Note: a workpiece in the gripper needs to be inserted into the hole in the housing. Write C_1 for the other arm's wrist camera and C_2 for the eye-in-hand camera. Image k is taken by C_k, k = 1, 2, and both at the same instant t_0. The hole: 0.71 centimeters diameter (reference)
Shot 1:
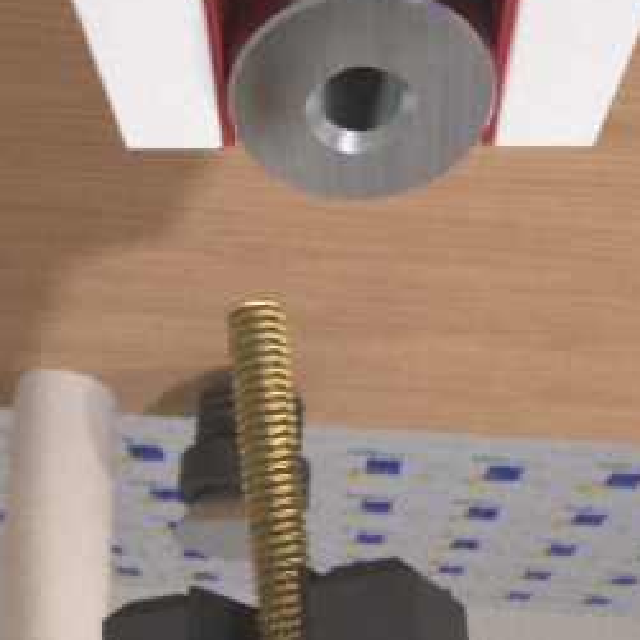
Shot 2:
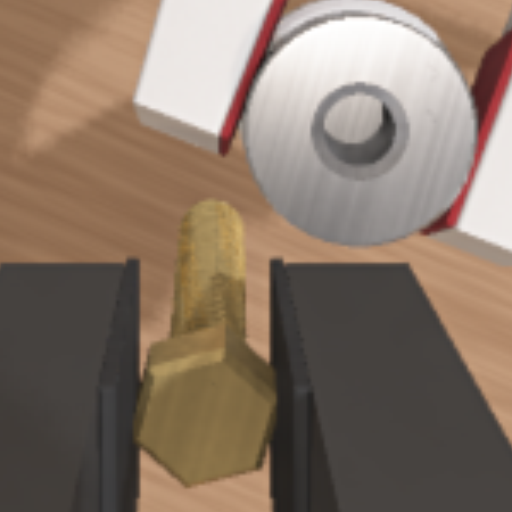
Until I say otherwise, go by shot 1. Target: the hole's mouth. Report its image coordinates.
(360, 112)
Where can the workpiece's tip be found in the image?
(255, 310)
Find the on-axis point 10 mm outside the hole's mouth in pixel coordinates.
(361, 210)
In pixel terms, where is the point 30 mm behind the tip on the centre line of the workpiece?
(286, 619)
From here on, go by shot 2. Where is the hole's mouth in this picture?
(360, 131)
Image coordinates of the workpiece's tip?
(211, 229)
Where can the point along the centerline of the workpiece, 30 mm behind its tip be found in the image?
(207, 369)
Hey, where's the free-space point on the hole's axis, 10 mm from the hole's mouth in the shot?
(364, 141)
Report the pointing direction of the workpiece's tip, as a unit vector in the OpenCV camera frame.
[0.02, -0.24, 0.97]
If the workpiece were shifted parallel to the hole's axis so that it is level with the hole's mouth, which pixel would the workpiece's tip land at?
(218, 211)
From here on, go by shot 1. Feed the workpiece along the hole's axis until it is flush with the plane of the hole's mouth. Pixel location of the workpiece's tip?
(258, 211)
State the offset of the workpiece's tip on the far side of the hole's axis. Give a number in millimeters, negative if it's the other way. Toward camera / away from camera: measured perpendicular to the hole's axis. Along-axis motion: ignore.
13.0
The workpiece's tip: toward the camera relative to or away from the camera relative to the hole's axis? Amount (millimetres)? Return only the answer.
away, 13.0 mm
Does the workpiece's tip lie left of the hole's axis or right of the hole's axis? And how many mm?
left, 9.4 mm
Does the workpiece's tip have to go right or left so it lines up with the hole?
right
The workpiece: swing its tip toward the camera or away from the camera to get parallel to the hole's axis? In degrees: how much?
away, 9 degrees
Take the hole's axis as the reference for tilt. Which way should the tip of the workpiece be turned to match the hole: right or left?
Right
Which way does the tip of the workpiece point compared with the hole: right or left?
Left
